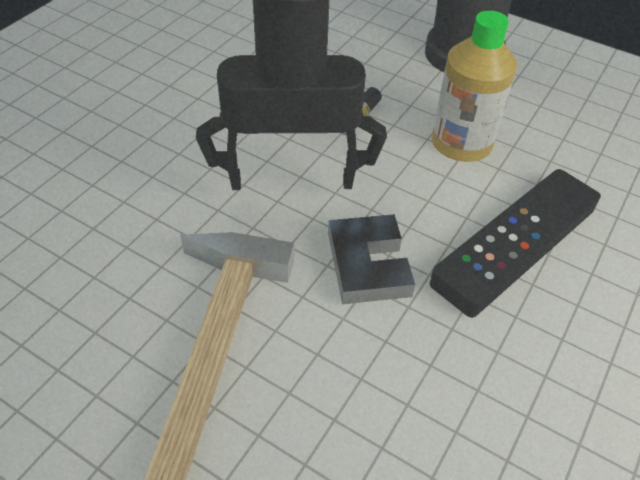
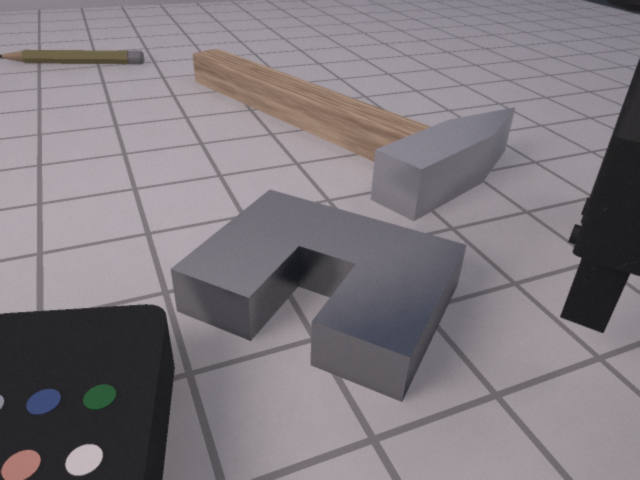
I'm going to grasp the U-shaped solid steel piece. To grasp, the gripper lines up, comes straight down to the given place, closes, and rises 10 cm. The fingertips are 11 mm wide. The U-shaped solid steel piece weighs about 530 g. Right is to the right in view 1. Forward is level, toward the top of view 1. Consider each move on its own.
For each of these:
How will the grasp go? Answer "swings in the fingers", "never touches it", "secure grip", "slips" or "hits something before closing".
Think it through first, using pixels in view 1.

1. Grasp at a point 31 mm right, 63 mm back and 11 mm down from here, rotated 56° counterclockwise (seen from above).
Open fingertips: [297, 284] and [353, 214]
Their height above the table: 8 mm
Way in: clear.
The fingers overlap it by 9 mm from their tips.
They meet a corner or a slope.
That's too steep for friction to hold.
Answer: slips

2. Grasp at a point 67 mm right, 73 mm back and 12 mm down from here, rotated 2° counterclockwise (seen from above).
Open fingertips: [314, 260] and [422, 255]
Their height above the table: 7 mm
Way in: clear.
The fingers overlap it by 10 mm from their tips.
Width at the pads: 27 mm
Once gripped, the pads press on it head-on.
Weight: about 530 g
Center of mass: [366, 257], 15 mm horizontally from the middle of where it's gripped
The pads can hold that.
Answer: secure grip

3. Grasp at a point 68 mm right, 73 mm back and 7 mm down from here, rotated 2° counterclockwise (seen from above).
Open fingertips: [315, 256] and [424, 252]
Their height above the table: 12 mm
Way in: clear.
The fingers overlap it by 5 mm from their tips.
Width at the pads: 28 mm
Once gripped, the pads press on it head-on.
Weight: about 530 g
Center of mass: [366, 257], 14 mm horizontally from the middle of where it's gripped
The pads can hold that.
Answer: secure grip
